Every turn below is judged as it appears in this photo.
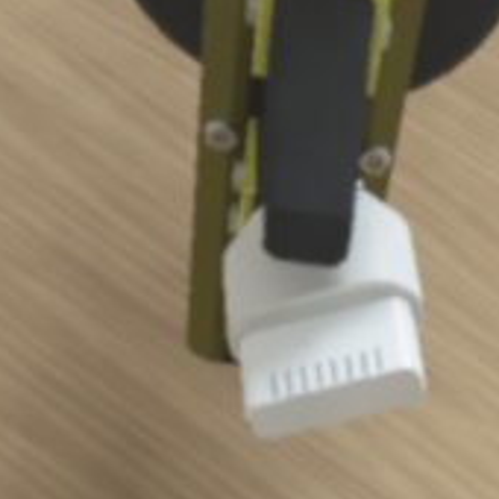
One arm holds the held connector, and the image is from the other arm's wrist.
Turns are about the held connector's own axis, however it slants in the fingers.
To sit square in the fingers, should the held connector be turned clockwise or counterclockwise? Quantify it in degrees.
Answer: clockwise, 24 degrees

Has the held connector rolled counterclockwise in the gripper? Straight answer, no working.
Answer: yes
